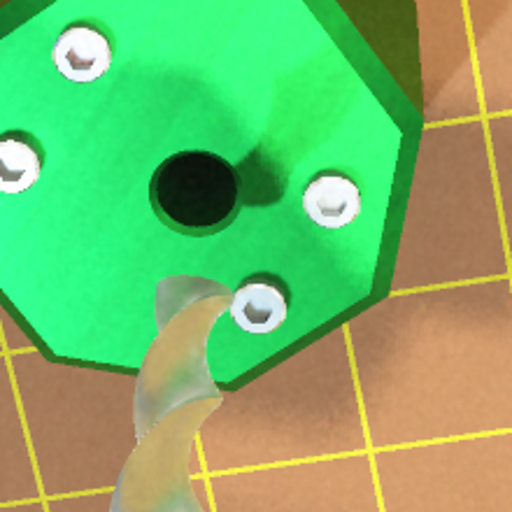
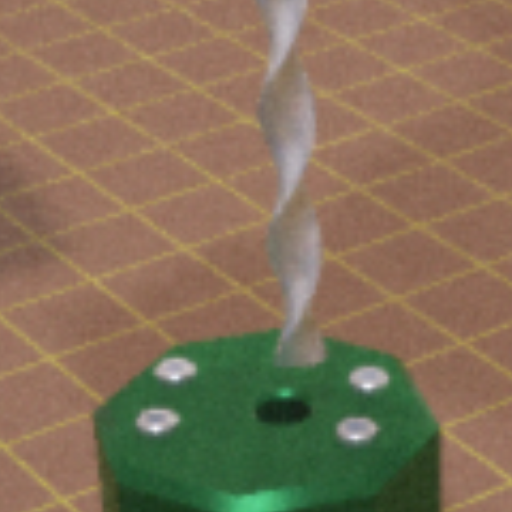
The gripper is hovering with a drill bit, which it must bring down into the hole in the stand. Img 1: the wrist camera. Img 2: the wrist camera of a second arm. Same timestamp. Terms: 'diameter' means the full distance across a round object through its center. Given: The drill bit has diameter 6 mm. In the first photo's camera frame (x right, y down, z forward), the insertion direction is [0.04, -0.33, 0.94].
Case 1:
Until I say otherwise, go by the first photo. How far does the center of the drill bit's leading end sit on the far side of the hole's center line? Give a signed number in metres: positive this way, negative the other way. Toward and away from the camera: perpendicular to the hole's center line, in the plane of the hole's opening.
0.0041
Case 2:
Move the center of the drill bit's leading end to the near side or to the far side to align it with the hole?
Near side
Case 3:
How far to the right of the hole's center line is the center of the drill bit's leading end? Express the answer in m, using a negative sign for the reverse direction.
0.0012
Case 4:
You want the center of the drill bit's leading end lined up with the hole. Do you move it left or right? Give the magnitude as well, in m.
0.0012 m left
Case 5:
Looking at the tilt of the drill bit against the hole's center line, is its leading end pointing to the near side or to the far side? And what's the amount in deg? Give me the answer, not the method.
0°
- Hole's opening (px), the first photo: [196, 193]
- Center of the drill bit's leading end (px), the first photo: [196, 292]
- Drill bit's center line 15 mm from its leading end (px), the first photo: [179, 391]
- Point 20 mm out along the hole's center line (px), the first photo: [175, 312]
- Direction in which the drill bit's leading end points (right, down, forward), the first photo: [0.04, -0.33, 0.94]
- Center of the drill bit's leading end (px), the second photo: [300, 360]
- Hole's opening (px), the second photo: [283, 407]
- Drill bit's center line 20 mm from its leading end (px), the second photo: [290, 195]
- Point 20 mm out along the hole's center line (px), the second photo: [274, 249]
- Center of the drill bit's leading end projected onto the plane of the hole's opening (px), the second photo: [303, 424]
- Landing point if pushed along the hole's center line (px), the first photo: [204, 244]
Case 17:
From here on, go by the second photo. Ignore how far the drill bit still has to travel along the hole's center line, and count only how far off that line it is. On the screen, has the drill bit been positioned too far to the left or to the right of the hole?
It has been positioned too far to the right.
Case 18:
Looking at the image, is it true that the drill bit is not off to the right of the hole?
No
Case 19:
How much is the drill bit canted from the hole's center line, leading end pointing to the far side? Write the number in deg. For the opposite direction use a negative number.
0
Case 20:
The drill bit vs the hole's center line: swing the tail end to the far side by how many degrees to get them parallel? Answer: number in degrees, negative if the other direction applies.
0
